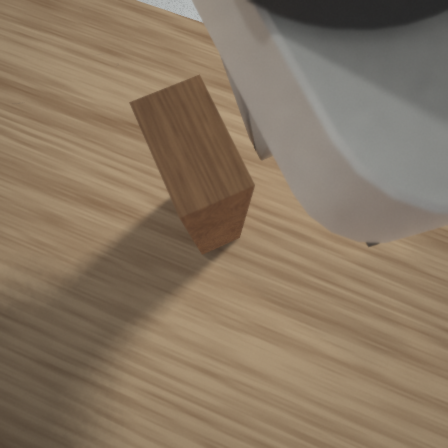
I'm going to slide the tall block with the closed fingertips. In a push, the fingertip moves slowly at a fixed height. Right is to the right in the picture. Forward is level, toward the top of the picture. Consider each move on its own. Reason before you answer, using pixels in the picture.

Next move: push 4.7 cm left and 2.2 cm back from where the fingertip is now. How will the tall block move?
Center of mass: [201, 190]
Path: [267, 144] to [176, 182]
The push is 8.9 cm up, and the edge of the base is 1.6 cm past the center of mass.
Tipping takes table friction over about 0.2, and most tables have more.
Answer: It starts to tip over.

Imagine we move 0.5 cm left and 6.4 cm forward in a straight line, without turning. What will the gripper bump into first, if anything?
Path of the gripper's tip: [267, 144] to [255, 41]
Height above the table: 8.9 cm to 8.9 cm
Nothing is in the way.
Answer: Nothing
